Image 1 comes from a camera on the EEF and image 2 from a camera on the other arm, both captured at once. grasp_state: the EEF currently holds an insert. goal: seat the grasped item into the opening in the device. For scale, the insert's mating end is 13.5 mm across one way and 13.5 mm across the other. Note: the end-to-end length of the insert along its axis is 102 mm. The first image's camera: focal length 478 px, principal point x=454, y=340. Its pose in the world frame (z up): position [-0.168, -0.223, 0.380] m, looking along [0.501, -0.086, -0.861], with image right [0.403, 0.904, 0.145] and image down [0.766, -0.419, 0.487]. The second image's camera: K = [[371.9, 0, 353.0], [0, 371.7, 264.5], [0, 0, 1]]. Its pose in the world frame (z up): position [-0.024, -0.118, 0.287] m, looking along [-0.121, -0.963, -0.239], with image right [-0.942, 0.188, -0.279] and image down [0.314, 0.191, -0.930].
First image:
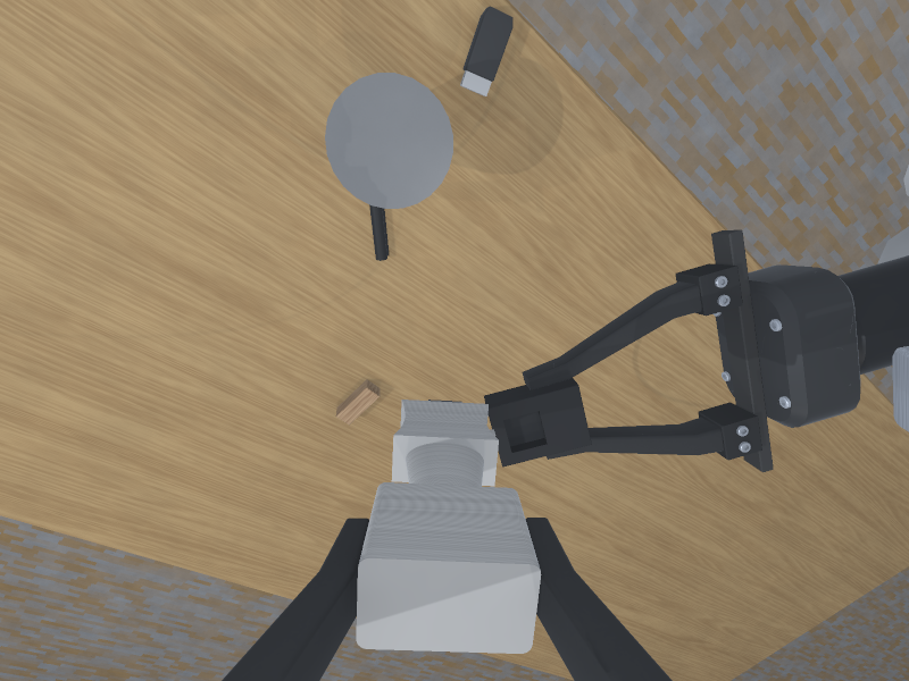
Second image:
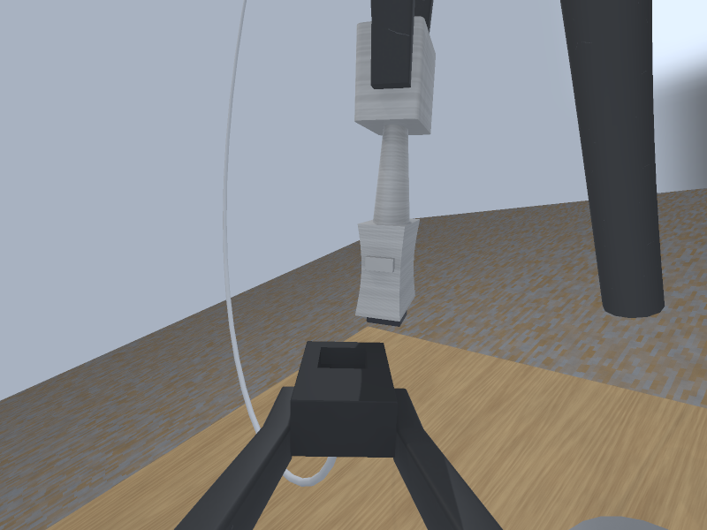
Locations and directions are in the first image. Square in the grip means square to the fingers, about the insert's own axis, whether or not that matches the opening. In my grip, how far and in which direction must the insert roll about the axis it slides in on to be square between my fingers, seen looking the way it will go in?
3° counterclockwise

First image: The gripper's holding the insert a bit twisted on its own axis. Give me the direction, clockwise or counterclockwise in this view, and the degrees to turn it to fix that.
Counterclockwise, 3°

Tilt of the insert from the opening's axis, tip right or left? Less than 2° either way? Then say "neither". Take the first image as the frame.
neither

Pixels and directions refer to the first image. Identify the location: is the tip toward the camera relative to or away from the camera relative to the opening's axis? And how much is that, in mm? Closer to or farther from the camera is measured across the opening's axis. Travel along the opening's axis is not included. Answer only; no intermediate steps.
toward, 15.0 mm

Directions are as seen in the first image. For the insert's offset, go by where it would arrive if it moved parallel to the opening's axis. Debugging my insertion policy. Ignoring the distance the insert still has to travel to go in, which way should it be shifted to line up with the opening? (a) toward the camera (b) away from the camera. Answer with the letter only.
b

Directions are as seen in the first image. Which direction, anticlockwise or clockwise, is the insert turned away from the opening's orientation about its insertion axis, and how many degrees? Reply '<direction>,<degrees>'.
clockwise,19

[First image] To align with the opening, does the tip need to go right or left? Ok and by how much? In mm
right, 31.7 mm
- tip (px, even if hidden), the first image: x=444, y=415
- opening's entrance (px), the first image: x=525, y=432
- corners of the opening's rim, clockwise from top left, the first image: x=503, y=420, x=539, y=411, x=547, y=444, x=511, y=453
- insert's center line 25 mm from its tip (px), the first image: x=444, y=442
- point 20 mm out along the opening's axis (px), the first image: x=533, y=454
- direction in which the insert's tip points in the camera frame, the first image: [-0.03, -0.22, 0.97]
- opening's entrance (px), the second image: x=343, y=357
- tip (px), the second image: x=387, y=319
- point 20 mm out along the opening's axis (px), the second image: x=344, y=297
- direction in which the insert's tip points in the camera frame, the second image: [-0.03, 0.98, 0.20]
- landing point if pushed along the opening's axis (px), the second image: x=386, y=325
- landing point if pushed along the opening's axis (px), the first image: x=444, y=413
